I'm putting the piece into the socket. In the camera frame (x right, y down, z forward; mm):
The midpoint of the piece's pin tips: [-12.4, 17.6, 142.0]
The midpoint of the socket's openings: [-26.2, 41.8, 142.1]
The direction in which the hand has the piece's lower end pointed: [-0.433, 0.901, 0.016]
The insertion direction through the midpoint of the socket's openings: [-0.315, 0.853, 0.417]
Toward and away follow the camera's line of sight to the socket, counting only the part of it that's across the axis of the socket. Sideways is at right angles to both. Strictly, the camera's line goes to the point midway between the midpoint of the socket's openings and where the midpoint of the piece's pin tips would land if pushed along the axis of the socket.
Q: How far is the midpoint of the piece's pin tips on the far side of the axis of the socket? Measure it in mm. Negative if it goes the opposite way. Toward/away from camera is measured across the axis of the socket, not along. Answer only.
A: +11.1
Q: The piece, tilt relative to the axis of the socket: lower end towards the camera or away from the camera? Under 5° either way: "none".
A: towards
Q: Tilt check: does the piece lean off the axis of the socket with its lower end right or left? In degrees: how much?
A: left, 7°
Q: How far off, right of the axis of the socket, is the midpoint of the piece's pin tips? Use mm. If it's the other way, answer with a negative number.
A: +5.4
